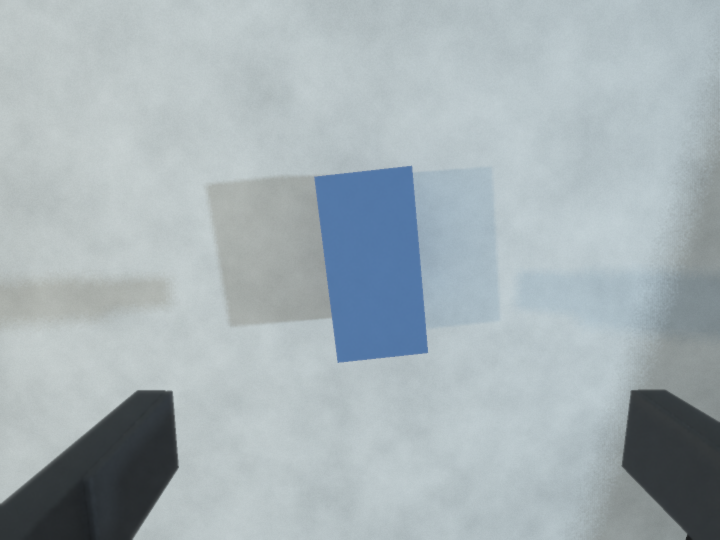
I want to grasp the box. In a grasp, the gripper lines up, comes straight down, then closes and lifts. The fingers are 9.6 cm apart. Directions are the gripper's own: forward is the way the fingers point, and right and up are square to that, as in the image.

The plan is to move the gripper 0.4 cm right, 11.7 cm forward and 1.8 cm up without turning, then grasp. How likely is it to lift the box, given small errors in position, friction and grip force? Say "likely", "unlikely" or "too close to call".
likely

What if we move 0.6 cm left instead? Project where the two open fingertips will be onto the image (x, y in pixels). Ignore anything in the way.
(146, 429) and (595, 428)

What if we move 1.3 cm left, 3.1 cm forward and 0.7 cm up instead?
(174, 346) and (514, 346)

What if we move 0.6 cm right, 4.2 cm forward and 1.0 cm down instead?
(253, 387) and (559, 386)

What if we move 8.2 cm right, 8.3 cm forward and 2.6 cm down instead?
(461, 377) and (690, 377)

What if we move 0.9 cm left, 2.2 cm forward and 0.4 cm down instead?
(175, 398) and (537, 397)
